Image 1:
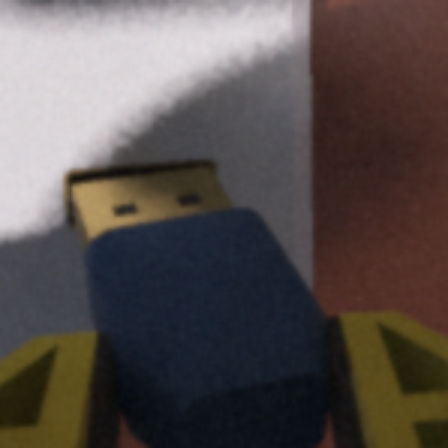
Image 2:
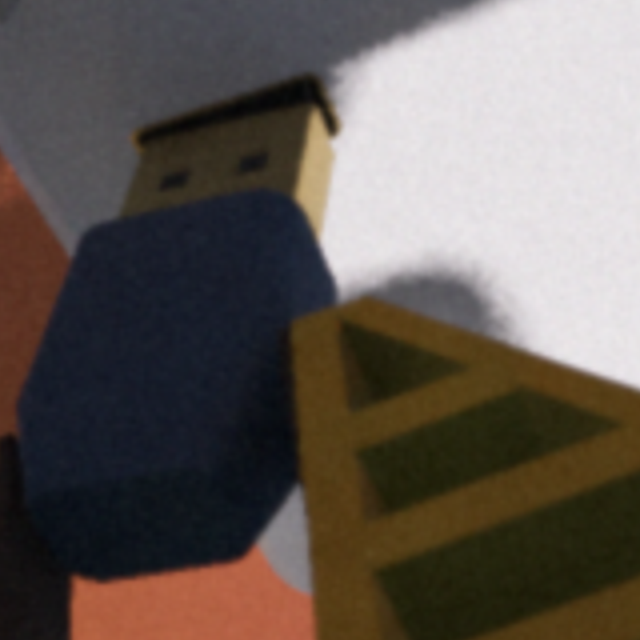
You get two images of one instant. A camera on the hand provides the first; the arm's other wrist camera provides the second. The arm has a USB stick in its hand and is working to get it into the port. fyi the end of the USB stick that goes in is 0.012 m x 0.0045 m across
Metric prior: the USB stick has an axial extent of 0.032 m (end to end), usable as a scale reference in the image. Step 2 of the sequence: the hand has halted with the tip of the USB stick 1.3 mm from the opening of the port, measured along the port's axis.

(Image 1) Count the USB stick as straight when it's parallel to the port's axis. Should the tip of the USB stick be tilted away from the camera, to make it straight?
Yes

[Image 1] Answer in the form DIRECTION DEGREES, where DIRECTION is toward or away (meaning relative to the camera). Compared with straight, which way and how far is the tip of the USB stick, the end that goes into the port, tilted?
toward 7

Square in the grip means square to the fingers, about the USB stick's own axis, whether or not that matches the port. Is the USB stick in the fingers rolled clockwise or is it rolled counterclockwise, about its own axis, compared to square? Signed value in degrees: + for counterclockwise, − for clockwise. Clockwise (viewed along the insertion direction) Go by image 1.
-1

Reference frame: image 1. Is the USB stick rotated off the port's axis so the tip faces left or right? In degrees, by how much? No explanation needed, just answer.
left, 8°

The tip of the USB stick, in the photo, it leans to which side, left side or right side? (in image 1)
left

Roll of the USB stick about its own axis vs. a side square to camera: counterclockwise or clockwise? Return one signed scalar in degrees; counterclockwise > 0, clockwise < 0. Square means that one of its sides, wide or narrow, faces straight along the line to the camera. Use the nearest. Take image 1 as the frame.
-19

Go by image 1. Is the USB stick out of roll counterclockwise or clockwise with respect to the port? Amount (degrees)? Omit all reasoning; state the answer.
0°
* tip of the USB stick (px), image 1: (143,196)
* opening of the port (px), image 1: (143,194)
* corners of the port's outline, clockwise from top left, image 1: (66,173), (213,161), (216,214), (71,227)
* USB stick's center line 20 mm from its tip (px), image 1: (205,324)
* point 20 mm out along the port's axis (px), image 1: (159,299)
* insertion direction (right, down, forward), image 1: [-0.26, -0.38, 0.89]
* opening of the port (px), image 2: (237,133)
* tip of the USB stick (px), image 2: (240,148)
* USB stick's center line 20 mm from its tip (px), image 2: (185,358)
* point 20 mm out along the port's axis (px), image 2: (251,352)
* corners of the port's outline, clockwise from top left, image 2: (133,134), (315,74), (340,132), (164,189)
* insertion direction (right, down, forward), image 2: [-0.12, -0.64, 0.76]
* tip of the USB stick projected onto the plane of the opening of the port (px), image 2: (239,136)
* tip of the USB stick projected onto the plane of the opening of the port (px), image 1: (142,191)
